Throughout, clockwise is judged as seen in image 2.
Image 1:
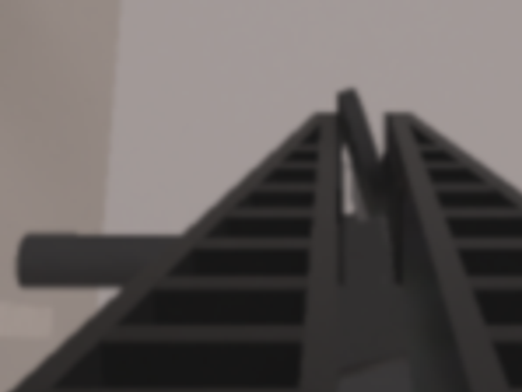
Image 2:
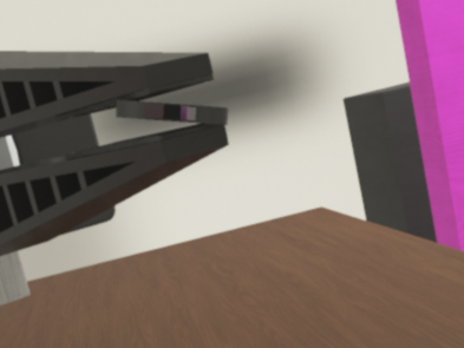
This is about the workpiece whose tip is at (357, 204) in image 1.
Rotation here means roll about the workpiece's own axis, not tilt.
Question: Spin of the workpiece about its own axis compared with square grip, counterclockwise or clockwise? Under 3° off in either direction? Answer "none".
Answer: Clockwise
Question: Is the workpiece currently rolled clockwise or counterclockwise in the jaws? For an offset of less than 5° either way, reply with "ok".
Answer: Clockwise
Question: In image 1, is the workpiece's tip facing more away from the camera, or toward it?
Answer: Away
